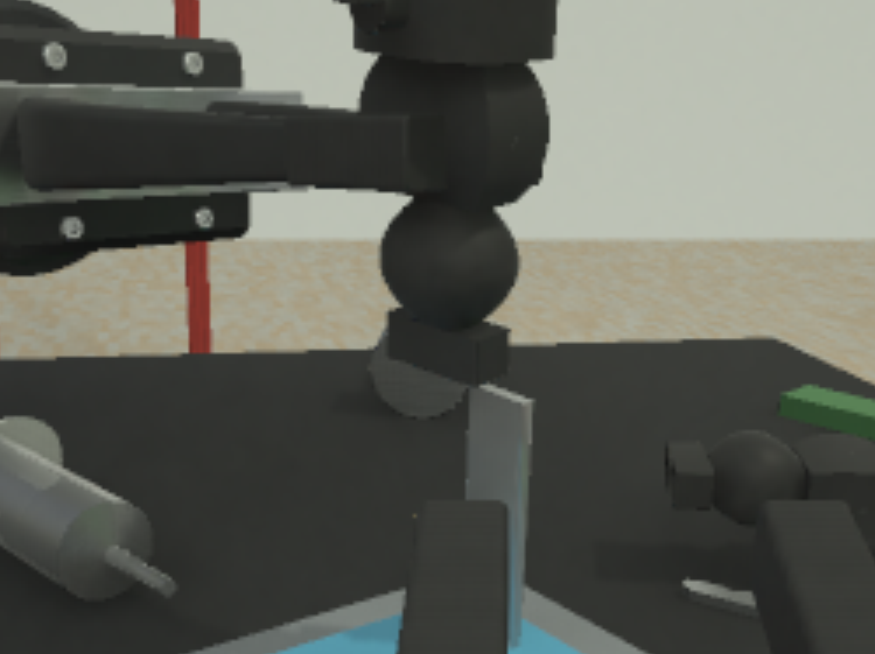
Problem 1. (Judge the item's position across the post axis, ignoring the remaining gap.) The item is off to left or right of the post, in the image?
Left
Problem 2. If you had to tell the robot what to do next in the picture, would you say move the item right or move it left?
I'd say move it right.
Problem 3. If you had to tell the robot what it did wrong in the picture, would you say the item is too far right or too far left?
I'd say it's too far left.
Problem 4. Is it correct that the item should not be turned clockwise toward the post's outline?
No
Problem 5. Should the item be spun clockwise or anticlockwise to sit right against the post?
clockwise
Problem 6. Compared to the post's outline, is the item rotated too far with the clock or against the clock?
against
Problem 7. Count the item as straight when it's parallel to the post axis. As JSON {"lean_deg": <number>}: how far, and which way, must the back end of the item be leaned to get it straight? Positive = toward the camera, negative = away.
{"lean_deg": -6}
